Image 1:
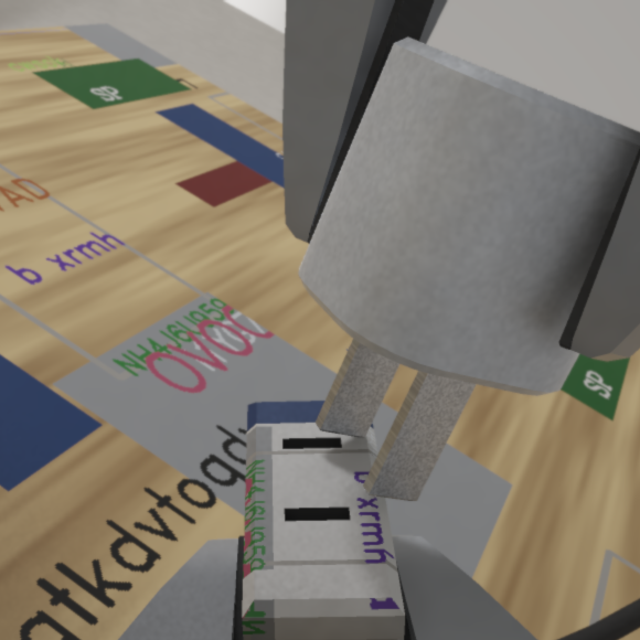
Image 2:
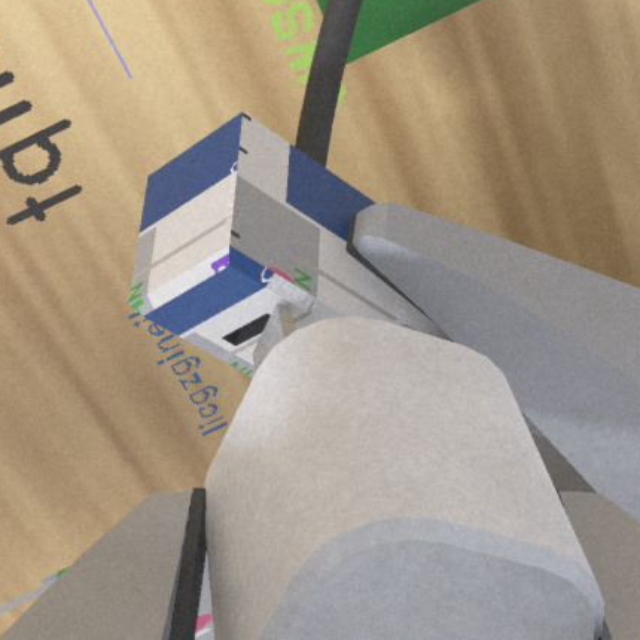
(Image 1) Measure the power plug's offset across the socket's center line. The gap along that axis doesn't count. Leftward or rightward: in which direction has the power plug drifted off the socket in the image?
Rightward
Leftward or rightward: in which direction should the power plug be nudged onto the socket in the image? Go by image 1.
Leftward
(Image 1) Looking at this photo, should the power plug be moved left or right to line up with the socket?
It should be moved left.
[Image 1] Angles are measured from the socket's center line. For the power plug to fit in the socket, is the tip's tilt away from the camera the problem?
No
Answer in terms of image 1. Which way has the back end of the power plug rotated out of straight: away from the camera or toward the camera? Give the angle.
Away from the camera, 11°
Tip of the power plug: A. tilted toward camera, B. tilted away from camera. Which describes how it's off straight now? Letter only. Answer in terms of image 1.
A
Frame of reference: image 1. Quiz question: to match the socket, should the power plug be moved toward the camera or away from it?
Toward it
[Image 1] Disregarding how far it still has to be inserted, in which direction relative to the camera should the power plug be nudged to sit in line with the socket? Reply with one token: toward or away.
toward
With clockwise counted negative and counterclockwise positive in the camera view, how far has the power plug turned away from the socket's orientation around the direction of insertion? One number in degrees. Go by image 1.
+20°
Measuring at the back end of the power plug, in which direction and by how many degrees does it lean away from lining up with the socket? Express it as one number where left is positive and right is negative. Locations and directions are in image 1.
-22°
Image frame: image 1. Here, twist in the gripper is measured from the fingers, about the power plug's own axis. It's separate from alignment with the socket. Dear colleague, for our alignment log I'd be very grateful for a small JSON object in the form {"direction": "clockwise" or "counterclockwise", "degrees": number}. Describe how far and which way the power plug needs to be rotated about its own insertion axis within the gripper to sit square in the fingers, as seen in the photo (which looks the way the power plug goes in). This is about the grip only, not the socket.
{"direction": "counterclockwise", "degrees": 25}
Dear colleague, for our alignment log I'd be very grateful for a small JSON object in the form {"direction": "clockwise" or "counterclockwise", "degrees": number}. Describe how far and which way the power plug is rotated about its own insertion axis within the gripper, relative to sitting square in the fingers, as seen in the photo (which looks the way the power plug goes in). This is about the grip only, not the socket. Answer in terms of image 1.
{"direction": "clockwise", "degrees": 25}
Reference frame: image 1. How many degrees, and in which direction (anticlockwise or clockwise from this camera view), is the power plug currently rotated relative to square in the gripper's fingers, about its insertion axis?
25°, clockwise
